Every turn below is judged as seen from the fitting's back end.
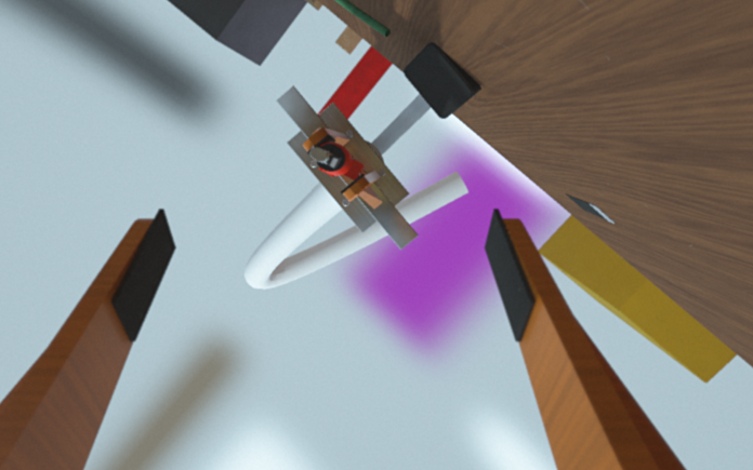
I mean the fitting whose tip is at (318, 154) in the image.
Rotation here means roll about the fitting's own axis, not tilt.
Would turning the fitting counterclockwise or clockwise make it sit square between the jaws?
counterclockwise
